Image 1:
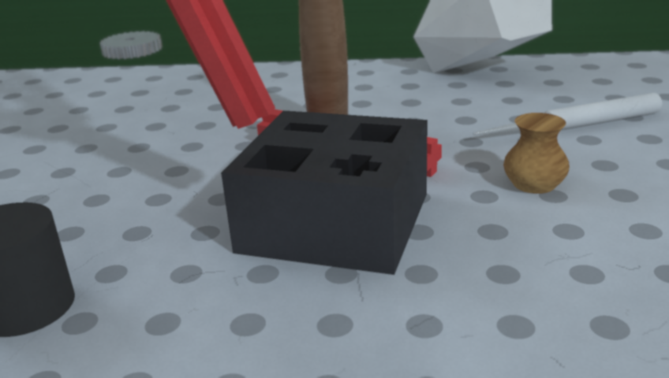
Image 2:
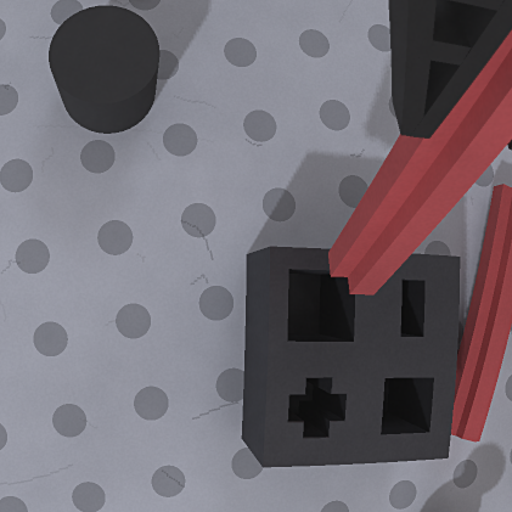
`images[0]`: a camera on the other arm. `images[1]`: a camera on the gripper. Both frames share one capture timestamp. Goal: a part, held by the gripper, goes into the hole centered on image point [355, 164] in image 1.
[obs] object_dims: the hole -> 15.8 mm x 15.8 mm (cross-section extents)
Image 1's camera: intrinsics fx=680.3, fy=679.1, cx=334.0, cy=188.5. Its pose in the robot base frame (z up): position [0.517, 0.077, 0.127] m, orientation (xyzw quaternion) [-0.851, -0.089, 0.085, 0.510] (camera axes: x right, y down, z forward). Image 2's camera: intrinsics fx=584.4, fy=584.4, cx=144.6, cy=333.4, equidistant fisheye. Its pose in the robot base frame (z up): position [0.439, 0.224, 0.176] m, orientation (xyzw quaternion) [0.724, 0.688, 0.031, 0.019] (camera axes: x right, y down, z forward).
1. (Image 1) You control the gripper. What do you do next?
Tilt the part's rear end 20° right and 6° toward the camera, pivoting on its leading end. Move the part 32 mm right and 18 mm toward the camera. Then guide it straight in.
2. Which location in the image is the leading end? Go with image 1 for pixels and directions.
(254,117)
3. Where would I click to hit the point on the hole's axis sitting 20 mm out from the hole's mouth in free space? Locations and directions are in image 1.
(353,106)
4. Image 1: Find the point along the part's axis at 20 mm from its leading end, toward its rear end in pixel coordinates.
(226,64)
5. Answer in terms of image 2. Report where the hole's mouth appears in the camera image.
(318,408)
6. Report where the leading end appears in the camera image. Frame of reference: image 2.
(358,265)
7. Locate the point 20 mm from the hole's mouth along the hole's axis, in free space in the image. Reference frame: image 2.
(344,424)
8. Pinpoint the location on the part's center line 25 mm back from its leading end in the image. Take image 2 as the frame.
(395,216)
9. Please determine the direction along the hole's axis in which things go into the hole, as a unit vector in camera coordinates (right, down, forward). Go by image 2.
[-0.02, -0.07, 1.00]
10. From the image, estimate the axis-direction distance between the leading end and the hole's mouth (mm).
12
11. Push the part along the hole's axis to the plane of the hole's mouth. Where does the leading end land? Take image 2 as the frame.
(341,267)
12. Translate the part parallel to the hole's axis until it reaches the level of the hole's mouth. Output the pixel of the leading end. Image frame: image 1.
(257,149)
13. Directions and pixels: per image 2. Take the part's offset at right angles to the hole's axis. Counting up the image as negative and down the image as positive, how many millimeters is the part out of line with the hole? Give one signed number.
-37 mm
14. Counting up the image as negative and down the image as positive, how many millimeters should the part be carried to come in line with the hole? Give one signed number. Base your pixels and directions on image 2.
+37 mm
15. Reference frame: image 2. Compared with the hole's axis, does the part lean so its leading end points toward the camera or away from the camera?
Away
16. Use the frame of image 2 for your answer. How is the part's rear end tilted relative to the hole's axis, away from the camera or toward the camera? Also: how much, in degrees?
7° toward
